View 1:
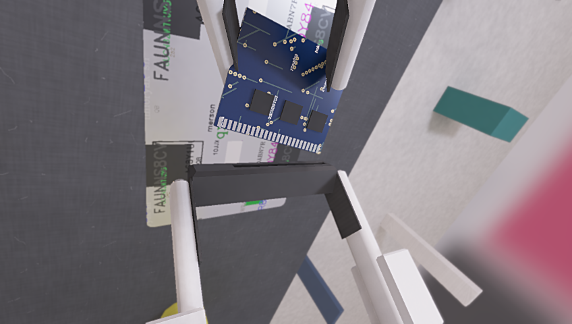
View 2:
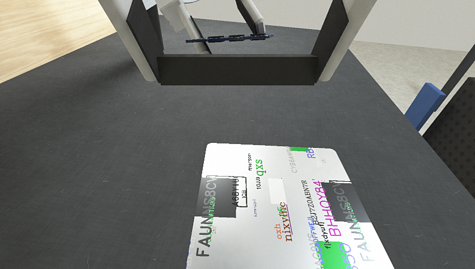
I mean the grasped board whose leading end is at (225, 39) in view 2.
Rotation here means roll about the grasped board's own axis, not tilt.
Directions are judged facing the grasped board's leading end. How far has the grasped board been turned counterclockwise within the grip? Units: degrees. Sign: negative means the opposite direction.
-26
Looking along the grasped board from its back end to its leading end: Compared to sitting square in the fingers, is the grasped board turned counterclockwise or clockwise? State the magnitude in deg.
counterclockwise, 26°
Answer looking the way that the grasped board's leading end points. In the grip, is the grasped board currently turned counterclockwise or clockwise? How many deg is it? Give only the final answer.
counterclockwise, 26°
